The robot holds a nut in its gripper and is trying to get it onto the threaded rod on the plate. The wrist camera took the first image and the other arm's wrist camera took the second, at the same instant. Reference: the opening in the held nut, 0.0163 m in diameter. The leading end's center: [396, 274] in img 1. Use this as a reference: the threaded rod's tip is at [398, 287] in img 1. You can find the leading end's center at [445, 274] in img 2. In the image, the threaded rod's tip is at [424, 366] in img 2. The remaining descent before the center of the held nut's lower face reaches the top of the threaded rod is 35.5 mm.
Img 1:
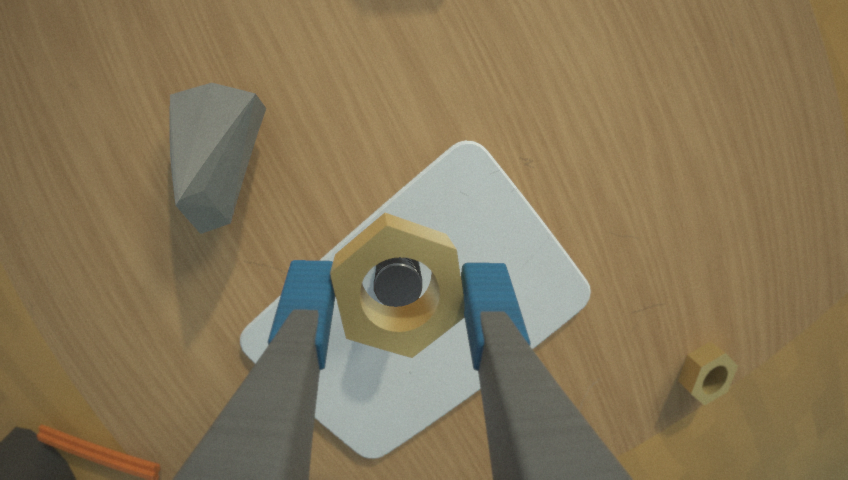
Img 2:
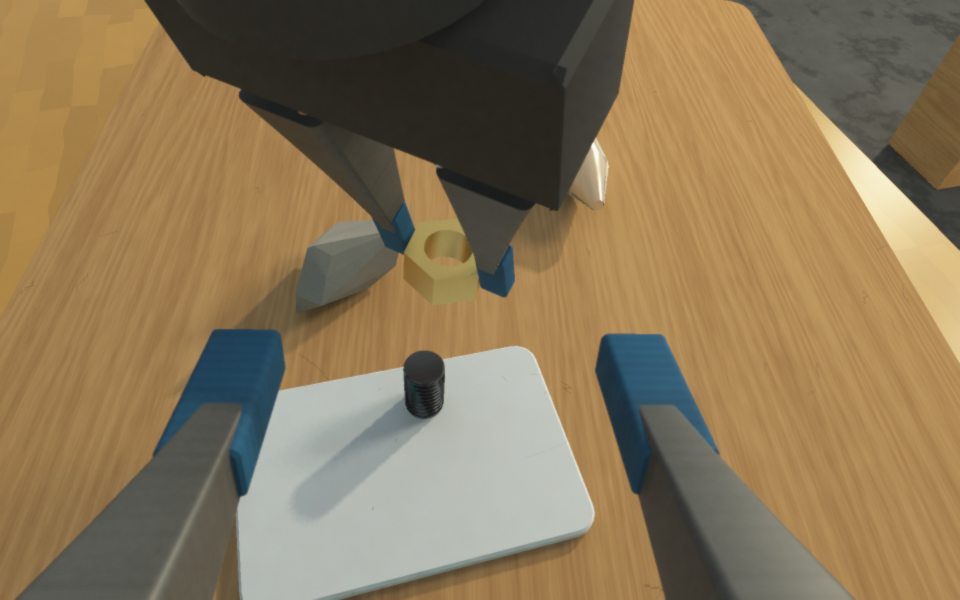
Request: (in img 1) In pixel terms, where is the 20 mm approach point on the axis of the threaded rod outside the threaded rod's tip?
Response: [398, 312]
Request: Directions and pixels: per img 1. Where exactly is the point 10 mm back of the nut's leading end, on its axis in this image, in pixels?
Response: [398, 289]
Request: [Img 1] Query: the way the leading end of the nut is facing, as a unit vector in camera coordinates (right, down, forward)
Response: [-0.11, -0.25, 0.96]
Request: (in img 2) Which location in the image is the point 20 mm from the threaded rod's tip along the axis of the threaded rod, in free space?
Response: [424, 334]
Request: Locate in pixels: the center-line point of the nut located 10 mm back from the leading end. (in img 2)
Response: [447, 255]
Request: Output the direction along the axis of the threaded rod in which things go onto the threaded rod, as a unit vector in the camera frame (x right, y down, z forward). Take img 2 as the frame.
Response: [-0.06, 0.63, 0.77]
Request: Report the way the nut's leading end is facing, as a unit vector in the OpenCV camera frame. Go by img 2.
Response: [-0.11, 0.61, 0.78]
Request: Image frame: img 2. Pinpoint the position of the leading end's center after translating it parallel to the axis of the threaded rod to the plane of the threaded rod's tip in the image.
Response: [443, 334]
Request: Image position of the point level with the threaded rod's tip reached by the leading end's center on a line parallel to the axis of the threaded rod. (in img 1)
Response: [396, 237]
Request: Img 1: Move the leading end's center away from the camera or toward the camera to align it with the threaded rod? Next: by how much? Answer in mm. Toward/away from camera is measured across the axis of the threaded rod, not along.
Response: 16.3 mm away
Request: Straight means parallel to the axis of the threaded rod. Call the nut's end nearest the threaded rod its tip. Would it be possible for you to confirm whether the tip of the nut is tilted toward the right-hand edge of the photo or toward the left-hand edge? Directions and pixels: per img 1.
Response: It is tilted toward the left-hand edge.
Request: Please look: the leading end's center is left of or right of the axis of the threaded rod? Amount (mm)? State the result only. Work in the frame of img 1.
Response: 0.5 mm left
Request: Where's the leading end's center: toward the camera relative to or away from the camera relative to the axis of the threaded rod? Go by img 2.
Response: away
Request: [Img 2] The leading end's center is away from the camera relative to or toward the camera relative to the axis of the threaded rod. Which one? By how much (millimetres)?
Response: 14.7 mm away
